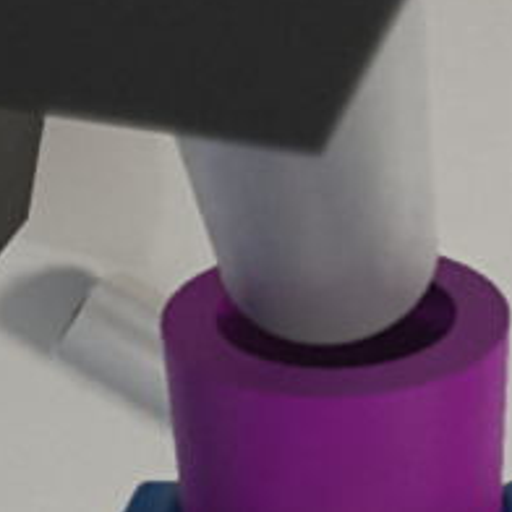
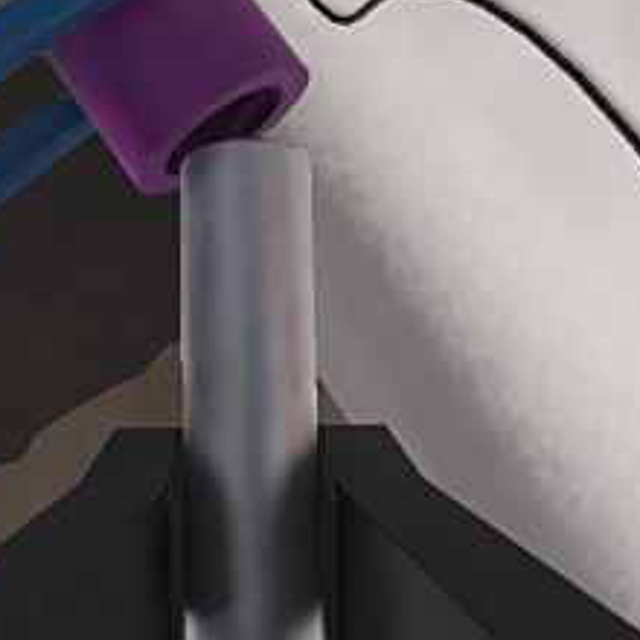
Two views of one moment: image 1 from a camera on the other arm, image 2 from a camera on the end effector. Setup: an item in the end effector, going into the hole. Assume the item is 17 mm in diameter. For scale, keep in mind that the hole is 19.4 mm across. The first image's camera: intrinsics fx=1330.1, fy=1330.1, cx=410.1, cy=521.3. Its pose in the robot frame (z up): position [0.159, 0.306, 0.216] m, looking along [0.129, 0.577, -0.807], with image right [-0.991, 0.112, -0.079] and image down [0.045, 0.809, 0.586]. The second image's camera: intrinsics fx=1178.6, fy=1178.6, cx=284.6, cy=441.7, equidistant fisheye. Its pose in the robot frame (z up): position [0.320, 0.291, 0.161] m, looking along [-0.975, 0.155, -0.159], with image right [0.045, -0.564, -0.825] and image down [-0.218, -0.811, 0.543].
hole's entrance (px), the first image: (336, 311)
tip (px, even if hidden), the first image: (329, 253)
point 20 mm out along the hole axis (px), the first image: (327, 56)
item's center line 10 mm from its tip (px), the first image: (314, 175)
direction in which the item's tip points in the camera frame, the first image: [0.05, 0.36, 0.93]
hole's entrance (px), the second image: (225, 131)
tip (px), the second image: (246, 158)
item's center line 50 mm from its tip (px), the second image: (252, 536)
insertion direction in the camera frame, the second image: [-0.57, -0.82, 0.04]
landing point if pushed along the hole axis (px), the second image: (225, 130)
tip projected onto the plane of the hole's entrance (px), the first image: (331, 310)
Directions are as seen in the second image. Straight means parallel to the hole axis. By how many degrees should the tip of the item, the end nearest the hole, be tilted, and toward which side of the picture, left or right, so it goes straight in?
32° to the left
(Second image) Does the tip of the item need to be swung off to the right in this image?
No.
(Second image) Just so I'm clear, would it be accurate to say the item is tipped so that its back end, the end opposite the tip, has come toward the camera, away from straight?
Yes
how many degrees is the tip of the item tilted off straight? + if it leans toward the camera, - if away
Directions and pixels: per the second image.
-11°
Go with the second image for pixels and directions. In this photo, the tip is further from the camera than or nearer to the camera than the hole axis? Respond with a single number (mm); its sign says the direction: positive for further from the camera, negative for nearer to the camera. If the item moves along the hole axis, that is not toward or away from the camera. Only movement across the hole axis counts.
-0.3
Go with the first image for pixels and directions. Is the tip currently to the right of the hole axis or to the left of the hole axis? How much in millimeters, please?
left, 0.4 mm
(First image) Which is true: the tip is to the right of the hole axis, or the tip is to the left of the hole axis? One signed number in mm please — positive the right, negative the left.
-0.4
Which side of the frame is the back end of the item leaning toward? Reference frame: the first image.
Left
